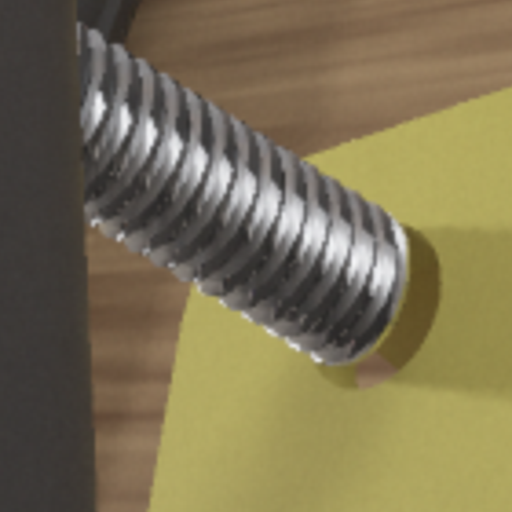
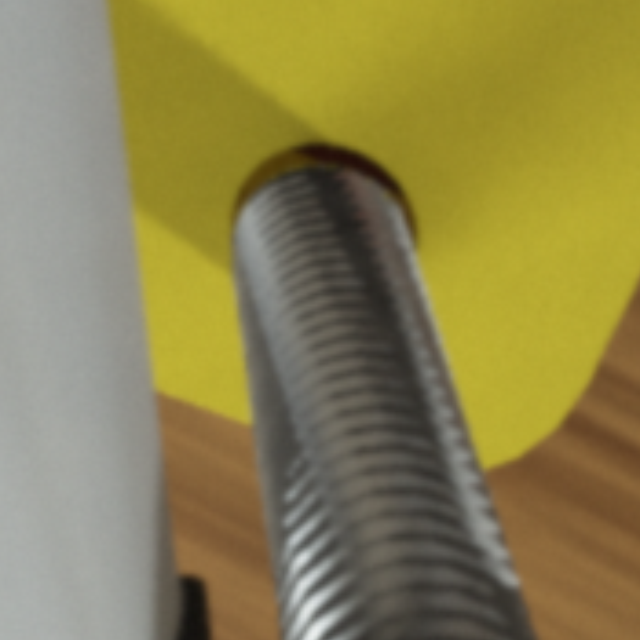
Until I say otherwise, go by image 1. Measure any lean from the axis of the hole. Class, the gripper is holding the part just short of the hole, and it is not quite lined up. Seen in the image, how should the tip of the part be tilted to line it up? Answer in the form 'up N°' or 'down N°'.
down 8°
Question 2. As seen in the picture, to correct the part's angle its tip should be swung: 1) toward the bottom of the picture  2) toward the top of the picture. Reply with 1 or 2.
1
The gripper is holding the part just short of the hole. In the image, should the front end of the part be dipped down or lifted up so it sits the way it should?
down
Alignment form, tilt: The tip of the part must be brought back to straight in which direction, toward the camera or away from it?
The tip must be brought back 4° away from the camera.
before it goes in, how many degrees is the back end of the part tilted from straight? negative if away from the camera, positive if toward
-4°
